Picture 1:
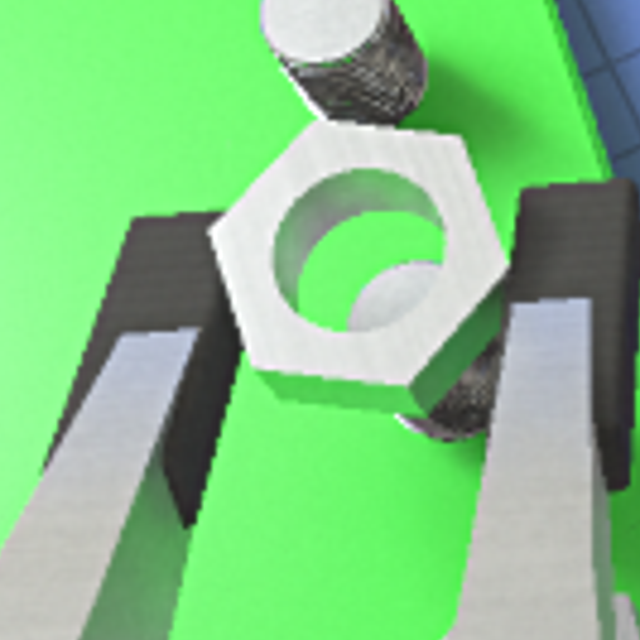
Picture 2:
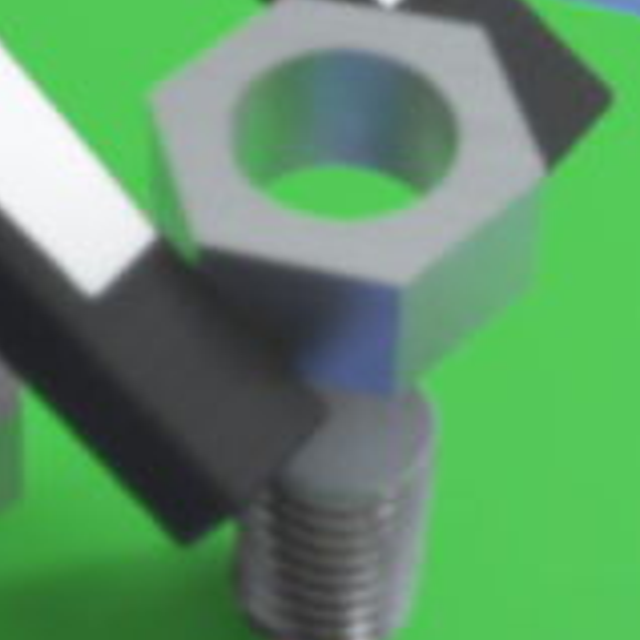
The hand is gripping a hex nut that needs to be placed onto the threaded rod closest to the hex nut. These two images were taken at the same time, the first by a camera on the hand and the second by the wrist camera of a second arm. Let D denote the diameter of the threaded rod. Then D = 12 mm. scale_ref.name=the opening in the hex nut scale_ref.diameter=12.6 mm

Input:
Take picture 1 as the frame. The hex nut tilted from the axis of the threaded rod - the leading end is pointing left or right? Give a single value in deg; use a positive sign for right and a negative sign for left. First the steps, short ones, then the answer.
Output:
Leading end at (381, 288)
10 mm back along its center line: (359, 249)
If it were straight, that would be at (349, 248)
The difference has a component of 10.0 px right
At about 13.52 px/mm, that's 10.0 / 13.52 = 0.7 mm
Its back end leans asin(0.7 / 10) = 4° that way, so its leading end points left
=> -4
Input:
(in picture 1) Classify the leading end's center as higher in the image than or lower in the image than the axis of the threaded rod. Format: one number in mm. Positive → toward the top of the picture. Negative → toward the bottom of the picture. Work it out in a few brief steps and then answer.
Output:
Leading end at (381, 288), threaded rod at (413, 324)
Gap along the axis ≈ 14.8 mm
Pushed straight on, it lands at (421, 339)
Its miss has a component of 15.1 px toward the bottom of the picture
Scale that way ≈ 11.7 px/mm
Offset = 15.1 / 11.7 = 1.3 mm
=> -1.3
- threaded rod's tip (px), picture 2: (342, 416)
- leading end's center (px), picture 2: (337, 250)
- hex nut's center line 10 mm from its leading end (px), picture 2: (342, 134)
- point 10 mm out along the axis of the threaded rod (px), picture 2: (357, 308)
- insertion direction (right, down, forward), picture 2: [0.04, 0.69, 0.73]
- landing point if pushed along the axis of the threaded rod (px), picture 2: (317, 413)
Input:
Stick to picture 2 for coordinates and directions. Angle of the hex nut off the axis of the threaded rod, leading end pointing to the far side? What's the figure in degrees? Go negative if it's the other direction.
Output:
3
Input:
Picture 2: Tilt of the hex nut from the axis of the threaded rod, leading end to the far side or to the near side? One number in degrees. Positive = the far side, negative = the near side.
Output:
3
